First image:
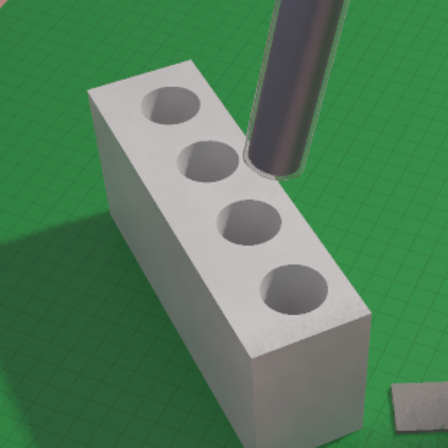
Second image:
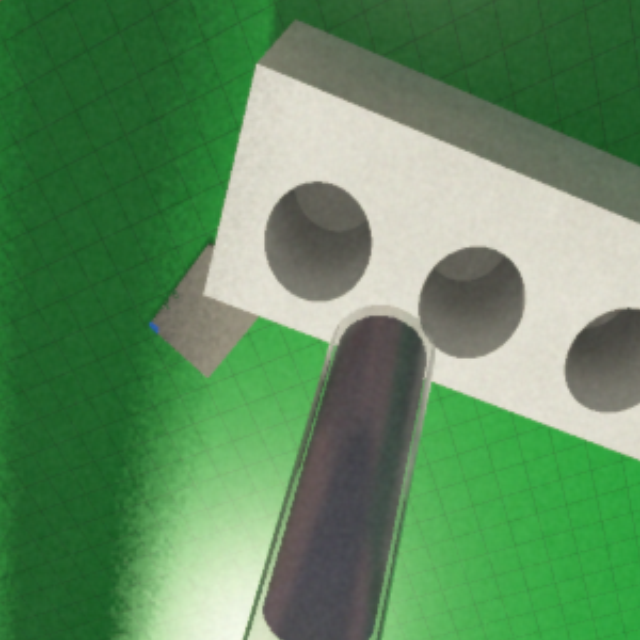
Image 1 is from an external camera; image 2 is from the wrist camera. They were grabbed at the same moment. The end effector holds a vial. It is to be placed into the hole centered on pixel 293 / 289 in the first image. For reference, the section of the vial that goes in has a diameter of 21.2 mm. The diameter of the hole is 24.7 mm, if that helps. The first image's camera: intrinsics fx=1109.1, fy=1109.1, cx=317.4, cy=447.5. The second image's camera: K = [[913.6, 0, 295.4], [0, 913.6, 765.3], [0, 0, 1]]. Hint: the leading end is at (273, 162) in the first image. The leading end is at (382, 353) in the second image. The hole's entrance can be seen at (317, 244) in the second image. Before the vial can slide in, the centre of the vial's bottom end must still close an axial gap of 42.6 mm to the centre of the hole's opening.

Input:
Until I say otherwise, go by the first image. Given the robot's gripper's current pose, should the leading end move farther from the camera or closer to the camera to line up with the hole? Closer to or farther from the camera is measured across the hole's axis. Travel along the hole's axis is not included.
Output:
Closer

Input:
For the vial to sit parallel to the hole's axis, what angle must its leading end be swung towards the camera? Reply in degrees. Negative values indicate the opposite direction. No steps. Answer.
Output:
-5

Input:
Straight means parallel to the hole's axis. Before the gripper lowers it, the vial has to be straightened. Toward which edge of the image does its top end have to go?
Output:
Left

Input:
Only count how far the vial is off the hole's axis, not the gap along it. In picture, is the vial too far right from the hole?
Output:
No

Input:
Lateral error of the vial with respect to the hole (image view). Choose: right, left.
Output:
Left

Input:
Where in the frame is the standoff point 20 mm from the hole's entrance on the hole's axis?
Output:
(293, 248)

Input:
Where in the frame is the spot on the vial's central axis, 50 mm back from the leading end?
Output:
(306, 26)

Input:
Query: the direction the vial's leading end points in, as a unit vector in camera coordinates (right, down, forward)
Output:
[-0.23, 0.64, 0.74]

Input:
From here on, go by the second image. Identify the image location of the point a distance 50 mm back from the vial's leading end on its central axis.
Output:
(339, 529)

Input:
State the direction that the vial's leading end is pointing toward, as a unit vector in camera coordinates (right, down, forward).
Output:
[0.19, -0.83, 0.52]

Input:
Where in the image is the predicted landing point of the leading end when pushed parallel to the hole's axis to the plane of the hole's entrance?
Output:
(391, 281)

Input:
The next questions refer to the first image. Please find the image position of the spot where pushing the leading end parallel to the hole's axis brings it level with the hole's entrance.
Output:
(275, 254)
